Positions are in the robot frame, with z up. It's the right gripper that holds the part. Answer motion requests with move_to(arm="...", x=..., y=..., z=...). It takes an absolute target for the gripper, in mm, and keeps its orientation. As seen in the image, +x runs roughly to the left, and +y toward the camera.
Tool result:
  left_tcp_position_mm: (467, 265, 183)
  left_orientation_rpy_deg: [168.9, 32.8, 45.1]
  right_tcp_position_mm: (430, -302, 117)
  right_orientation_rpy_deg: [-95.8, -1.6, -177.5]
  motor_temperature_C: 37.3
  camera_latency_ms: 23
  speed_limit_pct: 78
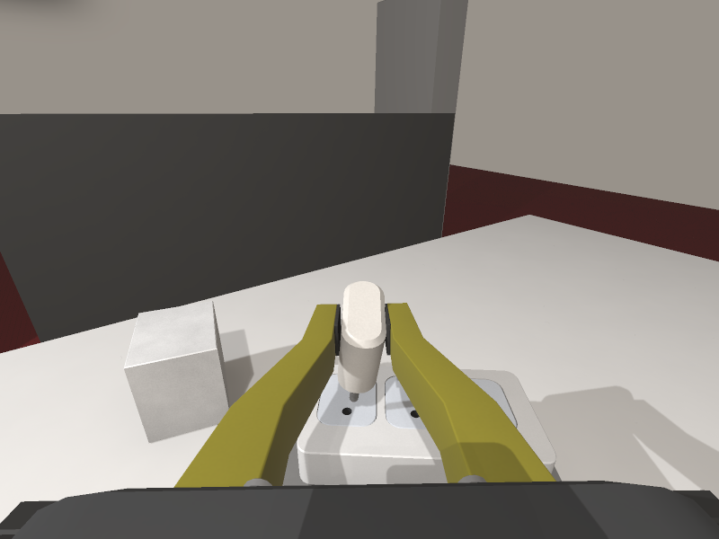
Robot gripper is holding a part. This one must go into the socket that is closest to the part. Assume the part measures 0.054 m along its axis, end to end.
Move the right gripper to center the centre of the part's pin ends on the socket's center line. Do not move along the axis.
move_to(arm="right", x=433, y=-305, z=117)
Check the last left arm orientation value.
[168.9, 32.8, 45.1]
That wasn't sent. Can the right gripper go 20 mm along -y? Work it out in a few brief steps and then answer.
Now at (430, -302, 117)
Move by (0, -20, 0)
x: 430 + 0 = 430
y: -302 - 20 = -322
z: 117 + 0 = 117
So: move_to(arm="right", x=430, y=-322, z=117)
